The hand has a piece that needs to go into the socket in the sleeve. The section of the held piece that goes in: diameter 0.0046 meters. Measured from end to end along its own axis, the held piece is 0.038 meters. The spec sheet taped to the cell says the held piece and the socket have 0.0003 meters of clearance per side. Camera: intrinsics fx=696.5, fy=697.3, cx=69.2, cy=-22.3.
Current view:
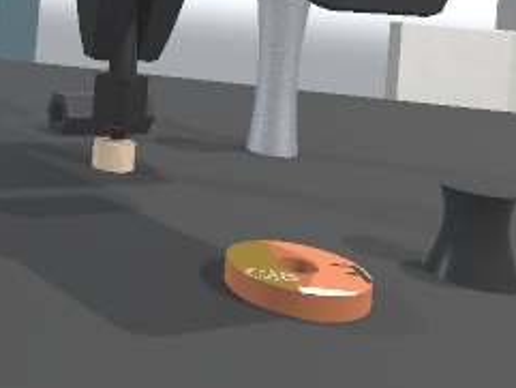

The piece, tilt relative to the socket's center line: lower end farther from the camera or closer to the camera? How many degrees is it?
Farther, 0.7°
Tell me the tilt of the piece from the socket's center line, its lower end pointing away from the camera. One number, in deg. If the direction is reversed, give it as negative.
0.7
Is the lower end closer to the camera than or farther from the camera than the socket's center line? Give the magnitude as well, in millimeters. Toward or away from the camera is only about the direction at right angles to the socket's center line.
Hard to tell from this view: somewhere between 8.0 mm closer and 5.0 mm farther. A closer look or another angle would help.
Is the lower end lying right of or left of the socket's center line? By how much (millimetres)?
Right, 0.8 mm
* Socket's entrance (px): (114, 141)
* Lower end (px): (117, 138)
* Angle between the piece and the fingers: 6.9°
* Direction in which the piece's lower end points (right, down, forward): [-0.07, 1.00, -0.02]
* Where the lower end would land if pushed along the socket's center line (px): (117, 142)
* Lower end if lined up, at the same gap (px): (115, 137)
